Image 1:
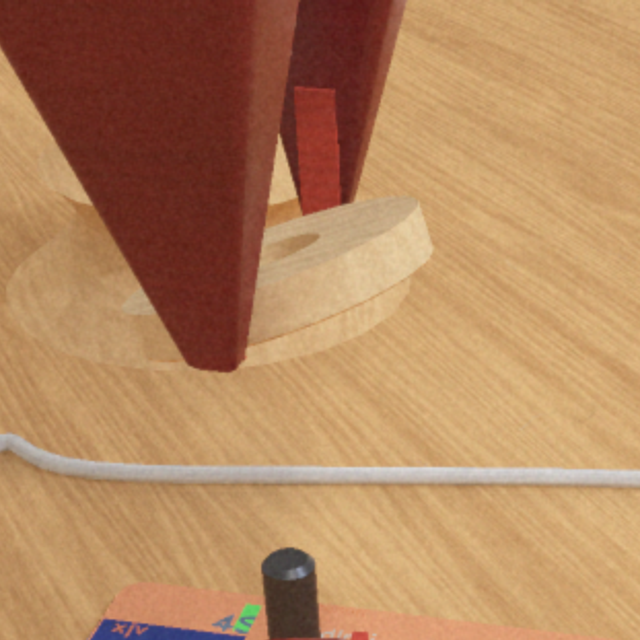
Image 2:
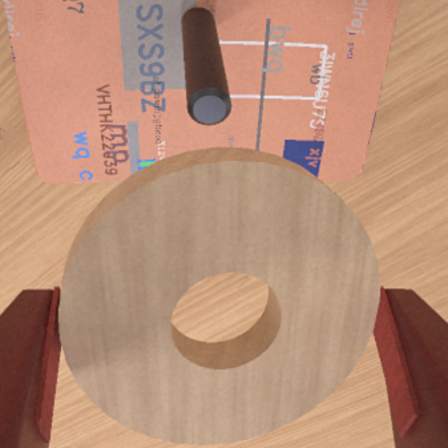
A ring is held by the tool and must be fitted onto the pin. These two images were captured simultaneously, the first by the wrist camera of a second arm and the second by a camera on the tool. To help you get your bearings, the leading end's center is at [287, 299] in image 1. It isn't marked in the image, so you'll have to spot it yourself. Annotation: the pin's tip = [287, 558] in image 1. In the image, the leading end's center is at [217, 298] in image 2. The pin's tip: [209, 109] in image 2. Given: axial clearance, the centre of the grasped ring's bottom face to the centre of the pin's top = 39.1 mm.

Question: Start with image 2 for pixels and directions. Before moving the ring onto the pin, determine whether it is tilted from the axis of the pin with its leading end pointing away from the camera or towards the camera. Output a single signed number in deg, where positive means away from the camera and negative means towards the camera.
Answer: 19

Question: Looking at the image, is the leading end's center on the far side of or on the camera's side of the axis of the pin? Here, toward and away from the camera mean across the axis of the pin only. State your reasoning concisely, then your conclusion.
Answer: Image 2: leading end at [217, 298], pin at [209, 109]
Image 1: leading end at [287, 299], pin at [287, 558]
Let g be the gap along the axis, d the offset away from image 2's camera, and s the offset to the right in image 2
s ≈ -1.6 mm
In image 2 it looks 22.5 mm out along the axis: 0.51 g + 0.86 d + 0.01 s = 22.5
In image 1 it looks 31.4 mm out along the axis: 0.83 g - 0.12 d + 0.54 s = 31.4
Solving: g = 39.3 mm, d = 2.9 mm
So: far side

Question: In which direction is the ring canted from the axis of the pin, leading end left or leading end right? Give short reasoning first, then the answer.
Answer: Leading end at [217, 298]
10 mm back along its center line: [234, 343]
If it were straight, that would be at [222, 366]
The difference has a component of 13.7 px right
At about 9.13 px/mm, that's 13.7 / 9.13 = 1.5 mm
Its rear end leans asin(1.5 / 10) = 9° that way, so its leading end points left
So: left

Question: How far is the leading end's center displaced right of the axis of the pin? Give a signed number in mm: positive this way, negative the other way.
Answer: -1.6
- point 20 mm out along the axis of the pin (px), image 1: [276, 431]
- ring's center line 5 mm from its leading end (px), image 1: [272, 260]
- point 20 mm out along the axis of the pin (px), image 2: [218, 181]
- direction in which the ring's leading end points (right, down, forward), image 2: [-0.10, -0.52, 0.85]
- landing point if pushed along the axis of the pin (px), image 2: [202, 125]
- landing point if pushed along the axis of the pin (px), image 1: [307, 566]

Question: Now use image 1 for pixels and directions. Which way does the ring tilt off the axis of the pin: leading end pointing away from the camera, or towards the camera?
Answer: towards

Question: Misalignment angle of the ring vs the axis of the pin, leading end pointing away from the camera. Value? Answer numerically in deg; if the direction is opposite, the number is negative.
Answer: -13

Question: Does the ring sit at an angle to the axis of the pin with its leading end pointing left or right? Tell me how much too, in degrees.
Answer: 16 degrees right

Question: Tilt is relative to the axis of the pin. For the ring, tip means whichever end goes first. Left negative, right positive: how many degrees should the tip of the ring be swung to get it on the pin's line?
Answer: -16°
